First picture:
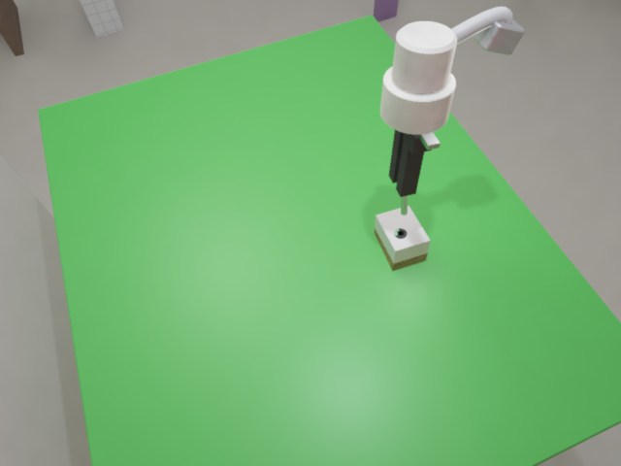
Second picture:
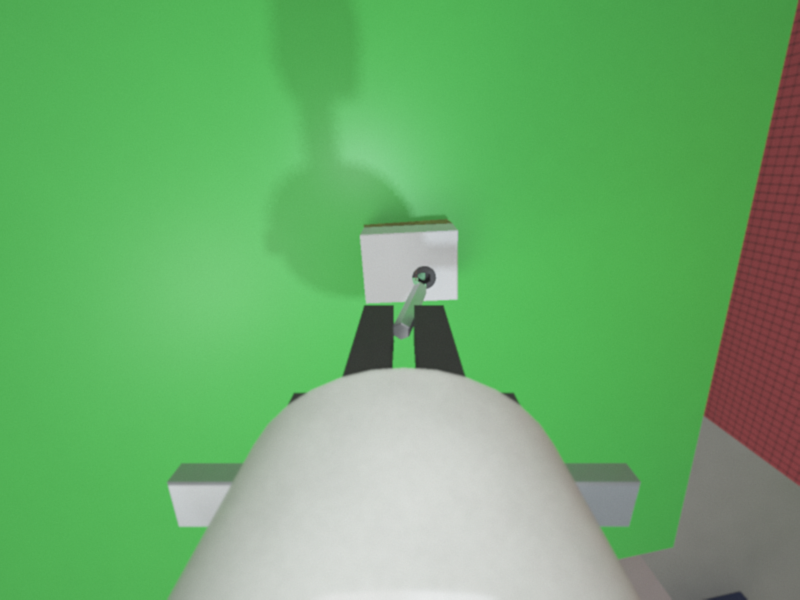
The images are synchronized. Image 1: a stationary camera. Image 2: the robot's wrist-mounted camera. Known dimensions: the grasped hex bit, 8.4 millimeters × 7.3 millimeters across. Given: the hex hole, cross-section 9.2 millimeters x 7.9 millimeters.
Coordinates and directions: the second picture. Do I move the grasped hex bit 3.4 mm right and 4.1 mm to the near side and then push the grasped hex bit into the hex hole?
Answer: No. That move goes the wrong way. Swing the grasped hex bit's tail end 11 degrees right, pivoting on its tip. Twist it 3 degrees counterclockwise, as seen from its tail end. Shift the grasped hex bit 3.4 mm right and 4.1 mm to the far side. Then guide it straight in.
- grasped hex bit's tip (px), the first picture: [404, 213]
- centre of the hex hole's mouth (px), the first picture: [400, 233]
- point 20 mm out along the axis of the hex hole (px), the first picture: [401, 222]
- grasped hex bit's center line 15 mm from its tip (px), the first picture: [404, 203]
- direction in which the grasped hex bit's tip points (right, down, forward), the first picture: [0.13, 0.76, 0.64]
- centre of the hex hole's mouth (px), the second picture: [424, 278]
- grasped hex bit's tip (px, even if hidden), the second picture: [420, 289]
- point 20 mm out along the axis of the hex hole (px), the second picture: [426, 288]
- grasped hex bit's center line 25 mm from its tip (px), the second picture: [412, 306]
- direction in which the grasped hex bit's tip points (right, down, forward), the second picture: [0.20, -0.36, 0.91]
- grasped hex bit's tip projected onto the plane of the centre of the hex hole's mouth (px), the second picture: [418, 273]
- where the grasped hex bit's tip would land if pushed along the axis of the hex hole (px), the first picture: [402, 230]
